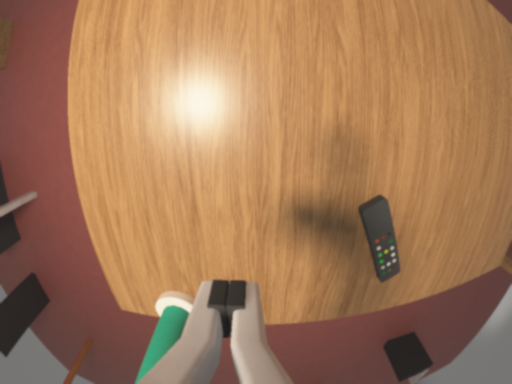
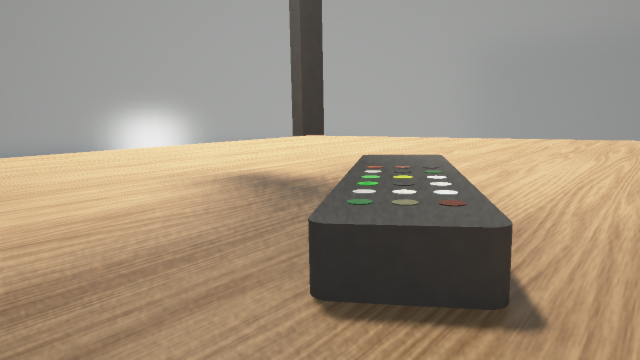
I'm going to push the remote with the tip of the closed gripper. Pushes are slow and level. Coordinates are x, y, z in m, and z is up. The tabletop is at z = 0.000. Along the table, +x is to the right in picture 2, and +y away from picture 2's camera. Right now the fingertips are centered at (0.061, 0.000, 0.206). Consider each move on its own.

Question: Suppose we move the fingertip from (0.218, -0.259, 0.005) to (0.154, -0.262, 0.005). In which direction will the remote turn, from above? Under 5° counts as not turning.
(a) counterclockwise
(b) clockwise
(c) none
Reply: b

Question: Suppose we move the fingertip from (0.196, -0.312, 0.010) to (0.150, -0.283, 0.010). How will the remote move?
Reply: It slides, and turns clockwise by about 20° (seen from above).

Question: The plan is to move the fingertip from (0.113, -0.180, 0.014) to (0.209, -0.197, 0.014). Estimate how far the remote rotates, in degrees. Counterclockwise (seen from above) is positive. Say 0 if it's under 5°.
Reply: -43

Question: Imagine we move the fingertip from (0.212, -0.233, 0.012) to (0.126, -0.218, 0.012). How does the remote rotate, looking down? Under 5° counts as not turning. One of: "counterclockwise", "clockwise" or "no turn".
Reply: clockwise

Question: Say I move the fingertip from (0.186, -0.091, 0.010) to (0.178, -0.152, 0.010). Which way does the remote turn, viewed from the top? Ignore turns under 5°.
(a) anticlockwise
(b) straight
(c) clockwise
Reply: b

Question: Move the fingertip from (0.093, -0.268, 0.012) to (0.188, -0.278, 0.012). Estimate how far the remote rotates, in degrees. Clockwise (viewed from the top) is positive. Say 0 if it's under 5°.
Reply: -36

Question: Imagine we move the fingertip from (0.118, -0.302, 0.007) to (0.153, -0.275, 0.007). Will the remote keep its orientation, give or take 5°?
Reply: No

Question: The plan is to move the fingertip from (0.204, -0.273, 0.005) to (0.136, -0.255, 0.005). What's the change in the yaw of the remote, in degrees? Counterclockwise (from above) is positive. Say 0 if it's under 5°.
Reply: -37

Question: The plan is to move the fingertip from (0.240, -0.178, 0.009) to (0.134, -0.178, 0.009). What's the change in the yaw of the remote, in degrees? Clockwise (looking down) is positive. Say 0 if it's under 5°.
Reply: -44

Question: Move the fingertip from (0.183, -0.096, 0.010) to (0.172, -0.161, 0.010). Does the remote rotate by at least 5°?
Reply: No
